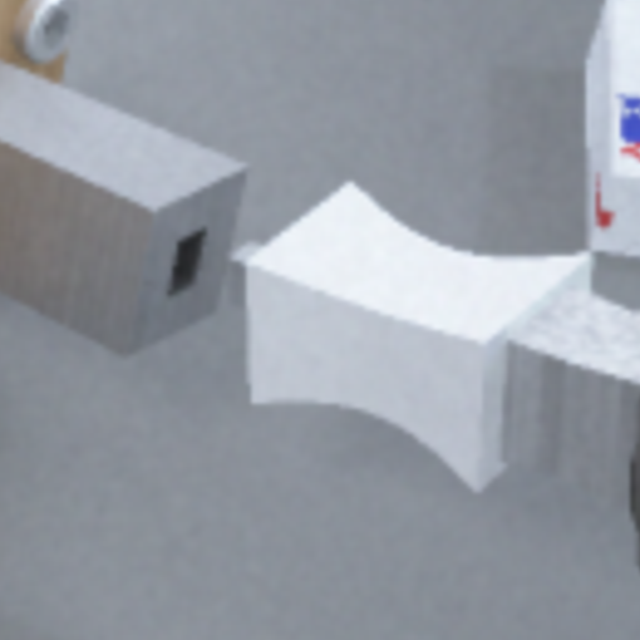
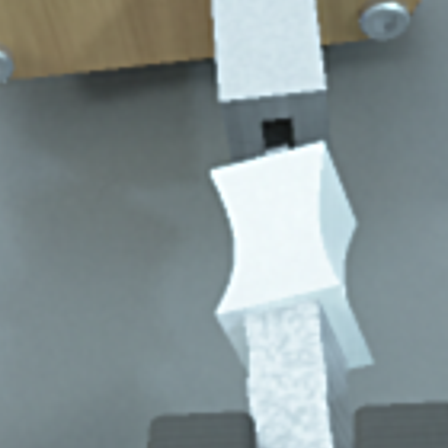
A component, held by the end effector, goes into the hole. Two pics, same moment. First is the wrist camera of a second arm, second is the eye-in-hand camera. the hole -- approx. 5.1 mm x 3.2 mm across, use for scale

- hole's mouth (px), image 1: (187, 263)
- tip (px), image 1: (238, 272)
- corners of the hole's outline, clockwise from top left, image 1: (179, 241), (205, 229), (194, 283), (168, 296)
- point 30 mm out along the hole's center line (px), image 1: (516, 418)
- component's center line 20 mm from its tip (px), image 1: (463, 350)
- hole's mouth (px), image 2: (278, 134)
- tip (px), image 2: (282, 160)
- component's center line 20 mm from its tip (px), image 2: (293, 297)
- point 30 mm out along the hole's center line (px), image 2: (301, 357)
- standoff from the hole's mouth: 5 mm
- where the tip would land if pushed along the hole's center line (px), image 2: (278, 128)
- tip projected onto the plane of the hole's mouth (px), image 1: (190, 250)
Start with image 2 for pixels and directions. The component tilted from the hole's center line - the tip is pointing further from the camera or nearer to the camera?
further
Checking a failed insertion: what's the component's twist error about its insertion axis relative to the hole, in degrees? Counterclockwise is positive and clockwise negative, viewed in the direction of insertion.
12°
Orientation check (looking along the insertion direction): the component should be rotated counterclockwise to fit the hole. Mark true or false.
False
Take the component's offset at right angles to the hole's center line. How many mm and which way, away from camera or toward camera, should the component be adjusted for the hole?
1 mm away from the camera.
